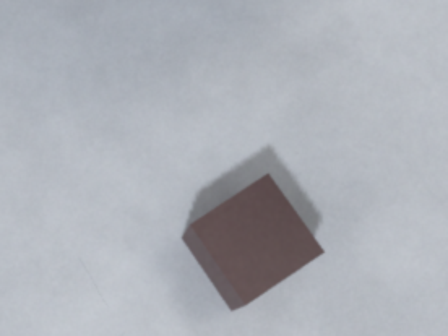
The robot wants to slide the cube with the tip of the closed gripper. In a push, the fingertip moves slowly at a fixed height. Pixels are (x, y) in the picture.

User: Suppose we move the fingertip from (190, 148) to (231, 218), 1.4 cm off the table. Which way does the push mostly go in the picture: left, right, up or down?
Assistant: down

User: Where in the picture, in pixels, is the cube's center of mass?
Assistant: (249, 244)

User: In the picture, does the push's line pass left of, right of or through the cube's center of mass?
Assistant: Through it

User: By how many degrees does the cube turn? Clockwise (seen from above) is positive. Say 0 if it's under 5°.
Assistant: 0
